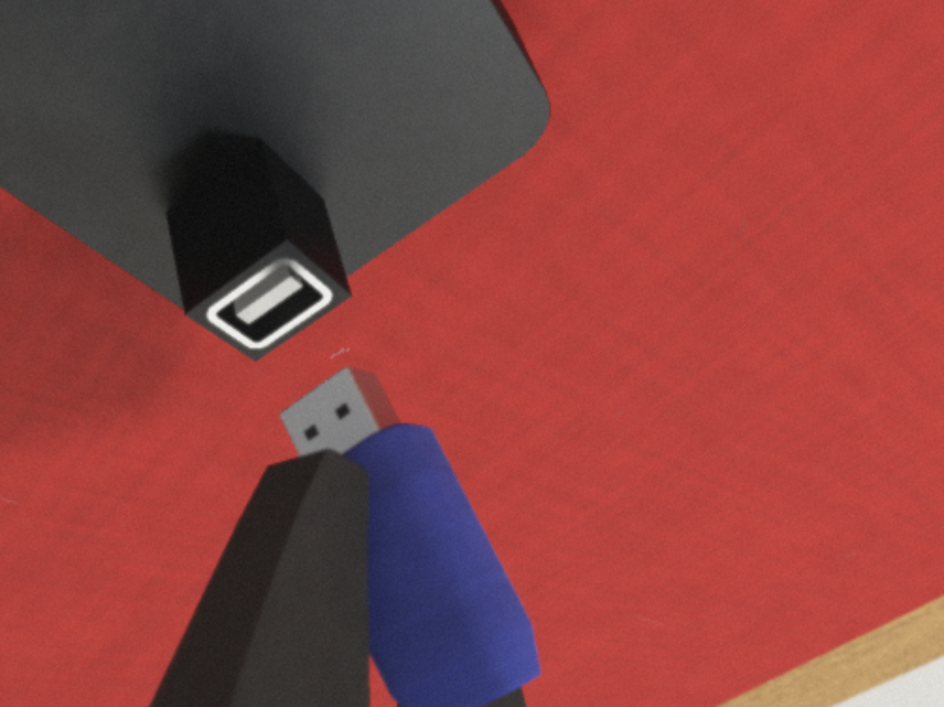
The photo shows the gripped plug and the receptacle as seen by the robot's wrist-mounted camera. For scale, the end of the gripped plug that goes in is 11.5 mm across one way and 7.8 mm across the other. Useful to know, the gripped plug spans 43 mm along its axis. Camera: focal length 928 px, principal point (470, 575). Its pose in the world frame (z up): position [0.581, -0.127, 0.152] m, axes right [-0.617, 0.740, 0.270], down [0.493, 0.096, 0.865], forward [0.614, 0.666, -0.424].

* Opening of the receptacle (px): (270, 305)
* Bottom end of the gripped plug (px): (327, 392)
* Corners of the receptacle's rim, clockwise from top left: (212, 314), (284, 261), (326, 296), (256, 344)
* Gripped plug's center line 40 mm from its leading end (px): (471, 678)
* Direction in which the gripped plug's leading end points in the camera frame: [-0.45, -0.89, 0.10]
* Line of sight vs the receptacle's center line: 46 degrees
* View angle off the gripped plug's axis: 71 degrees
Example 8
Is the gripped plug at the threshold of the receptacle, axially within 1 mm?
No
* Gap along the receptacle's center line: 13 mm
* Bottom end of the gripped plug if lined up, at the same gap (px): (289, 386)
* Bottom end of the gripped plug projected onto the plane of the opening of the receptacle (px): (306, 313)
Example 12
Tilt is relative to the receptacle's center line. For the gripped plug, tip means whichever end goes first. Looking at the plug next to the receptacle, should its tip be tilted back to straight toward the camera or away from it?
Its tip should be tilted back away from the camera.
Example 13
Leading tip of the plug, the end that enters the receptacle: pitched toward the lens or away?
Toward the lens
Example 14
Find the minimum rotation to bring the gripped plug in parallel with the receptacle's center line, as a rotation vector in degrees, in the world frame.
[21, -6, 0]
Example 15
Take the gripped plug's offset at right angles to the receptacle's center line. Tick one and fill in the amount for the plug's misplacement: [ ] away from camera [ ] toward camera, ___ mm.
Away from camera, 3 mm
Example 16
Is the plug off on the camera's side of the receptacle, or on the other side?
the other side
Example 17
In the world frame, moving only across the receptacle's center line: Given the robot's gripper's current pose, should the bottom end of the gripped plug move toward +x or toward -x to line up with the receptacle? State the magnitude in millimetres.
+x, 1 mm
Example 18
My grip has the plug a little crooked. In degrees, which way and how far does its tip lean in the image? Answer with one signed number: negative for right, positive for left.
12°
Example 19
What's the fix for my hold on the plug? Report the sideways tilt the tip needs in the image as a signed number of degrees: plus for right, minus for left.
12°
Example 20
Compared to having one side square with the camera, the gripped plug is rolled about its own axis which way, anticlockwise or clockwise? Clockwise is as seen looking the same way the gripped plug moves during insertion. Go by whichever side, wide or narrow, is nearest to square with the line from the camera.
Anticlockwise
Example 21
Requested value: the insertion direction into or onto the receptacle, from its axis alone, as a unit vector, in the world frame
[0.00, 0.00, -1.00]
